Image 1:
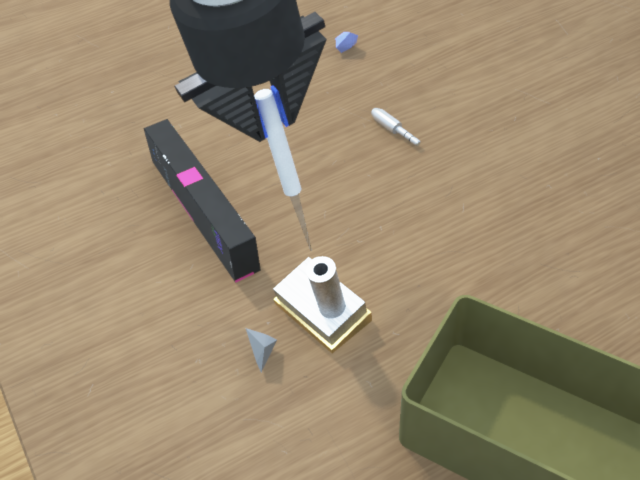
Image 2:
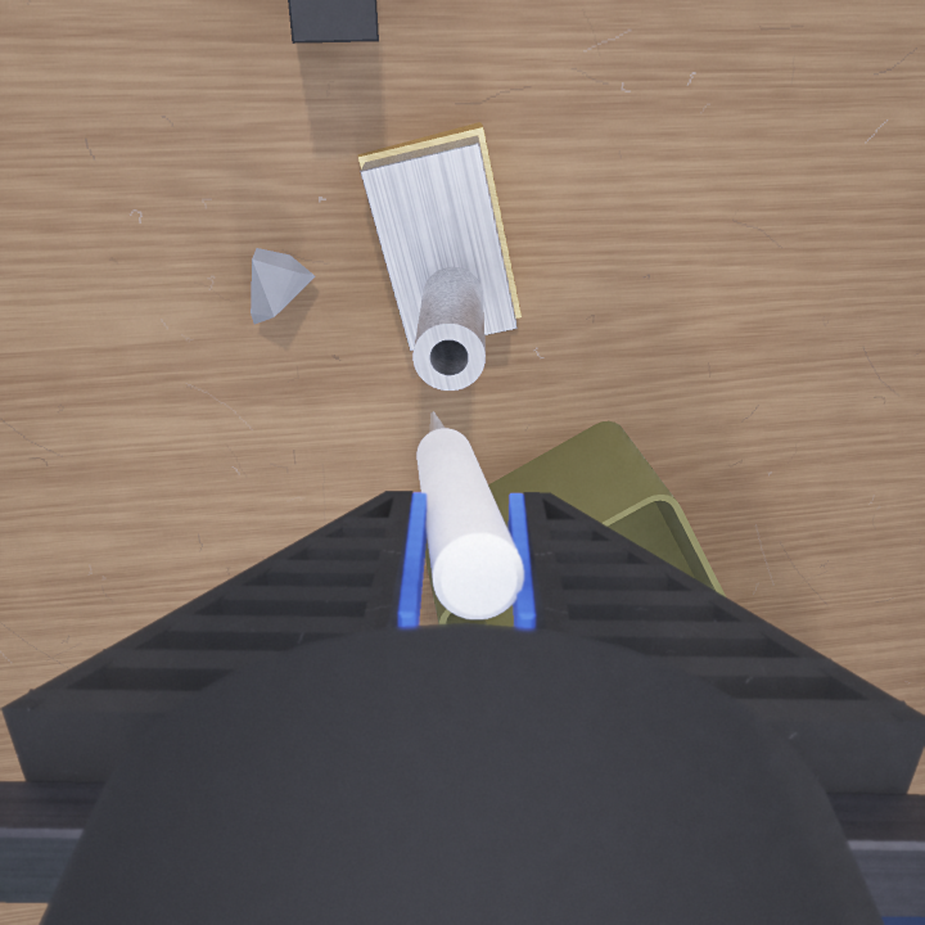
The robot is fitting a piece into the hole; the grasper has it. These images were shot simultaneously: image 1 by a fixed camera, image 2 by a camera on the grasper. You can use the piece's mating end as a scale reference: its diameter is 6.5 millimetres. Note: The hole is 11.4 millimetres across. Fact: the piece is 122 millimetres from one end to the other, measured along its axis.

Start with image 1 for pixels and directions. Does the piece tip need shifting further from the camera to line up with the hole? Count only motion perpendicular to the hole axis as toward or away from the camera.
yes
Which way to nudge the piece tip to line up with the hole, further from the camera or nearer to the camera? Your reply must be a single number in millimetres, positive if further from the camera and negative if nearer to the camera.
4
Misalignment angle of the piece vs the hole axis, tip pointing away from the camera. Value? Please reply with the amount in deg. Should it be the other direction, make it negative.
-17.8
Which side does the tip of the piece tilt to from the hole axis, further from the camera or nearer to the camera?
nearer
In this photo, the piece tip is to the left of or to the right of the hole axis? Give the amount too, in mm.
3 mm left
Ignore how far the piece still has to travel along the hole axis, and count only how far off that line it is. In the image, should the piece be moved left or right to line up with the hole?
Right
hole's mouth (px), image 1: (320, 269)
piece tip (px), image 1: (311, 250)
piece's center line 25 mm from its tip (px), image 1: (302, 222)
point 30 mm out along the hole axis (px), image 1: (313, 246)
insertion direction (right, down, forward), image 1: [0.16, 0.56, 0.81]
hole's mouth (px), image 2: (449, 357)
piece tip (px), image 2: (433, 414)
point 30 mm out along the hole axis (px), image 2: (446, 402)
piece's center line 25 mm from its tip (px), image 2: (437, 432)
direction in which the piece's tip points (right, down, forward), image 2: [-0.08, -0.22, 0.97]
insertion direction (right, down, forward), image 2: [0.01, -0.50, 0.87]
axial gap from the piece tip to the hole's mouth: 31 mm
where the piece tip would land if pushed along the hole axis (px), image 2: (437, 366)
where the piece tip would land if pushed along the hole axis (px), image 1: (318, 274)
